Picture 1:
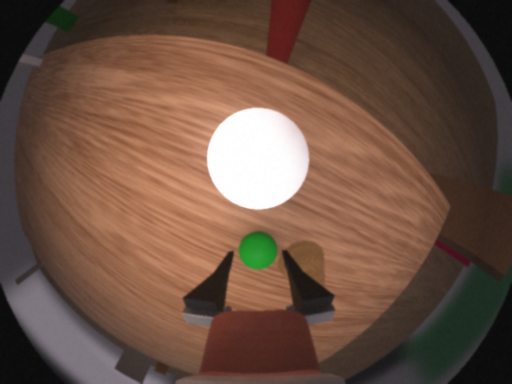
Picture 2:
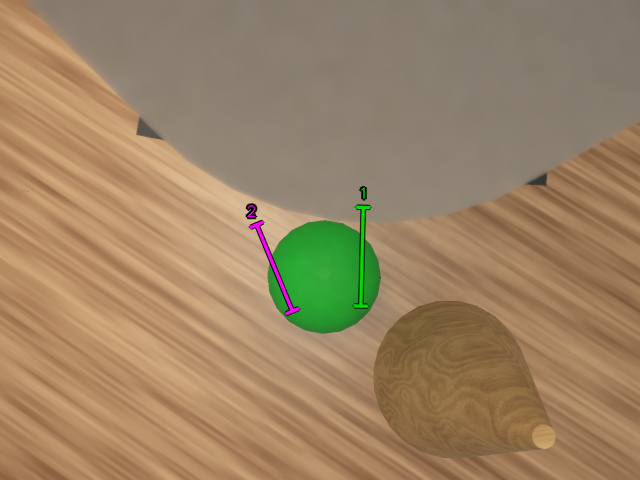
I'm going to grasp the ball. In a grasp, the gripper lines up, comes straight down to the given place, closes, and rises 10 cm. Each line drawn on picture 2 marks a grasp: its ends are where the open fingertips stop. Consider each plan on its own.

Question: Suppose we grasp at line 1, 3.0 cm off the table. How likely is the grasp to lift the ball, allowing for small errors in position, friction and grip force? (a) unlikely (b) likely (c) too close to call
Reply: a

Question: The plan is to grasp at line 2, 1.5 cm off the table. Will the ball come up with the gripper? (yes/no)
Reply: no
